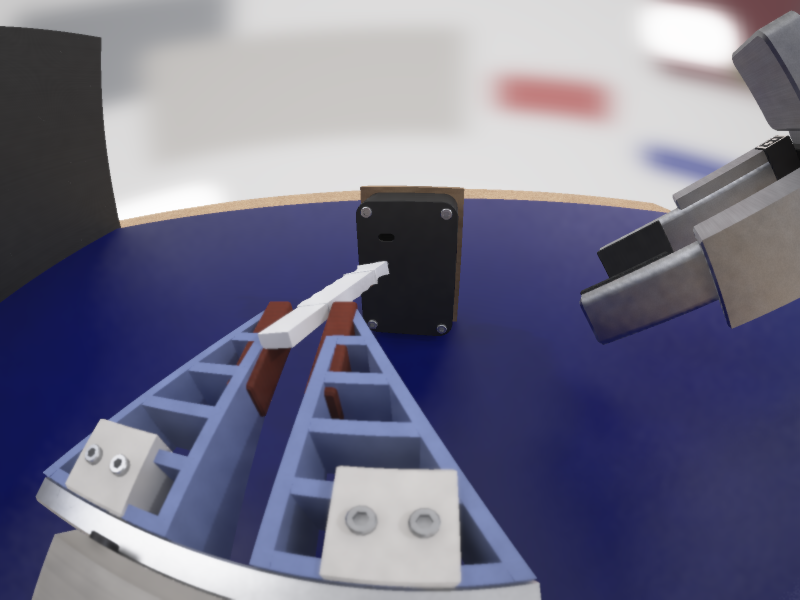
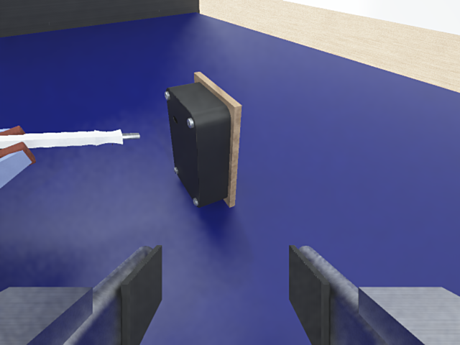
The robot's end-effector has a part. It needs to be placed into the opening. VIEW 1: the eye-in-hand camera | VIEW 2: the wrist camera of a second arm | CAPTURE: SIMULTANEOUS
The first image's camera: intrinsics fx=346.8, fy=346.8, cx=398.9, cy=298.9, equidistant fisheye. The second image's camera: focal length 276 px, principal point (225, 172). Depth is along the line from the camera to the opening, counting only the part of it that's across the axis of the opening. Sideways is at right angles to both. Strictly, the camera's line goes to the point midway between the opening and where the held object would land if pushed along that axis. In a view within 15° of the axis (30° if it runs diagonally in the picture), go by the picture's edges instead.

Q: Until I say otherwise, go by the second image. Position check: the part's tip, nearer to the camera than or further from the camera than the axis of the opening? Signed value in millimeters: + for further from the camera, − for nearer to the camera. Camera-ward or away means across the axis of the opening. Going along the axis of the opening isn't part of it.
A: 0.1
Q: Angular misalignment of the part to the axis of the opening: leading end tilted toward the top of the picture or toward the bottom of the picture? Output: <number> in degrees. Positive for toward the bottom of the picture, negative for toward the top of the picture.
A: 11
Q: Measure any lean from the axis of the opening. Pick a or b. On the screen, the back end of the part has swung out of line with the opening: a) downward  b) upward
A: b
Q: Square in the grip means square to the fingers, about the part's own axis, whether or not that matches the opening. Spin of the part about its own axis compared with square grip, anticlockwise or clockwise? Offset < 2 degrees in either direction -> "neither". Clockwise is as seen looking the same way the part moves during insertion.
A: Anticlockwise
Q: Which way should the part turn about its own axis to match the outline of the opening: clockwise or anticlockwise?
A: Clockwise
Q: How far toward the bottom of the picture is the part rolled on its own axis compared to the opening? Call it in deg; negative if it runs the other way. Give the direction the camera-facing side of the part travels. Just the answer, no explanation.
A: -12
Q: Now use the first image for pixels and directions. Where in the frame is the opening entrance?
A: (386, 237)
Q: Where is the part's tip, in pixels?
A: (381, 264)
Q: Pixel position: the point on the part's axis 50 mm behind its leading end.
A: (327, 302)
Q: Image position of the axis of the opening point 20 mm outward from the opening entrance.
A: (377, 251)
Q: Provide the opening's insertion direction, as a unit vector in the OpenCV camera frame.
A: [0.15, -0.46, 0.87]
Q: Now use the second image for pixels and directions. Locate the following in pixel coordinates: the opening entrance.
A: (175, 119)
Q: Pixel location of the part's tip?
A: (139, 135)
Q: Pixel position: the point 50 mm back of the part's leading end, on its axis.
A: (41, 140)
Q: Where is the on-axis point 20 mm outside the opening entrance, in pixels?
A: (144, 127)
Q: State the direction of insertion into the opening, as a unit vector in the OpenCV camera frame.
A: [0.88, -0.29, 0.38]
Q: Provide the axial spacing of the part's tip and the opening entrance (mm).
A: 24.4 mm
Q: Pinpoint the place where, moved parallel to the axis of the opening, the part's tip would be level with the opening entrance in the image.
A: (177, 126)
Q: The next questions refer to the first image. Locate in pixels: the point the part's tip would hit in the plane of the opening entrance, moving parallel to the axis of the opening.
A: (391, 245)
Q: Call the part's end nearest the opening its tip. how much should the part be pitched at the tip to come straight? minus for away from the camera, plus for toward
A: +5°
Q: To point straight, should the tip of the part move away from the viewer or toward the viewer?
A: toward
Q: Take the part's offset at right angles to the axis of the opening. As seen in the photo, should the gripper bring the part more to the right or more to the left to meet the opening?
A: It should bring it more to the left.
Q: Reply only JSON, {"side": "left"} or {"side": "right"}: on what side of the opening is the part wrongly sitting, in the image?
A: {"side": "right"}
